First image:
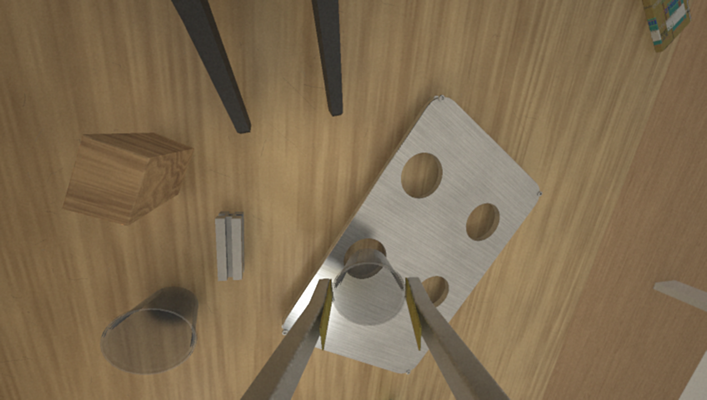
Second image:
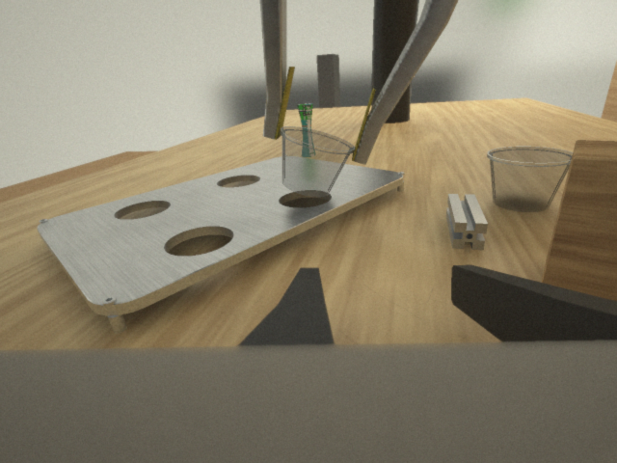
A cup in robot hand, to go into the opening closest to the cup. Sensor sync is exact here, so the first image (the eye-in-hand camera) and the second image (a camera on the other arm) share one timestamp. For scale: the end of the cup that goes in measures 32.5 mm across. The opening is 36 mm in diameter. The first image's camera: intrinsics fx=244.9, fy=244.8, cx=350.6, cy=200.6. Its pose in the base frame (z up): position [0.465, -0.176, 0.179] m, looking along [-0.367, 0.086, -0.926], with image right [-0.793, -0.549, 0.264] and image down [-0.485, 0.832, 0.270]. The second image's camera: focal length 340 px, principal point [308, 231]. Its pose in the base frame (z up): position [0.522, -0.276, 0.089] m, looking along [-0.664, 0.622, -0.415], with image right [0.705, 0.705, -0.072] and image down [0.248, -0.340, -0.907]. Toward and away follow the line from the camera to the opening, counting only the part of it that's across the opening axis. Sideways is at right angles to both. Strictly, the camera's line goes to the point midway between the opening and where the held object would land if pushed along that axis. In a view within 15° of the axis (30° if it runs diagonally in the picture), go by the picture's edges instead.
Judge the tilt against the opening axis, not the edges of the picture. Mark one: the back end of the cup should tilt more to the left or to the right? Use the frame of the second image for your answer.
left
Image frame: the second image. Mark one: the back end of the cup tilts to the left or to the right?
right
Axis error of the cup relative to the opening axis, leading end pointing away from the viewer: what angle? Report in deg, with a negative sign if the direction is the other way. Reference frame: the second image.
4
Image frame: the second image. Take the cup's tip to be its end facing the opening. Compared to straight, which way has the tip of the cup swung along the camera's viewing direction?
Away from the camera
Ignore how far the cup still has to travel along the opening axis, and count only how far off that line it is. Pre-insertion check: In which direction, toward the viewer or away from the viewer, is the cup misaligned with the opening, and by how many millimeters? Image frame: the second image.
Away from the viewer, 2.8 mm
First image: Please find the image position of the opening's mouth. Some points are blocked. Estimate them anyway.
[365, 259]
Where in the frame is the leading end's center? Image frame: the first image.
[367, 267]
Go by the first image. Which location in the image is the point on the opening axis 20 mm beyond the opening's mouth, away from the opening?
[374, 272]
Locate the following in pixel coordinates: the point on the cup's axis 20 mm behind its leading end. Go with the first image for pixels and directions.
[368, 282]
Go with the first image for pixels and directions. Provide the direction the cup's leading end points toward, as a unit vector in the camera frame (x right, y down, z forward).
[0.05, -0.29, 0.96]
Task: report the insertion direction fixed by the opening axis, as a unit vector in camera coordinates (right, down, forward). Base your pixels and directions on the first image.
[-0.26, -0.27, 0.93]
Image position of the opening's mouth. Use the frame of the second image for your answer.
[305, 198]
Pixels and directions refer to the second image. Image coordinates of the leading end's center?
[305, 186]
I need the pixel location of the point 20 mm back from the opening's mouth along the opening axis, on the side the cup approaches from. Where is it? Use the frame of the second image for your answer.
[302, 169]
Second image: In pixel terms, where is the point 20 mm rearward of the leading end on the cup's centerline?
[313, 158]
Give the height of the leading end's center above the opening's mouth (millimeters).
7.2
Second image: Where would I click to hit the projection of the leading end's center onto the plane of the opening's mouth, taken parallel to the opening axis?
[306, 196]
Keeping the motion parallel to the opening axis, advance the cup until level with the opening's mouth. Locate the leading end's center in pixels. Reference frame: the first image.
[364, 262]
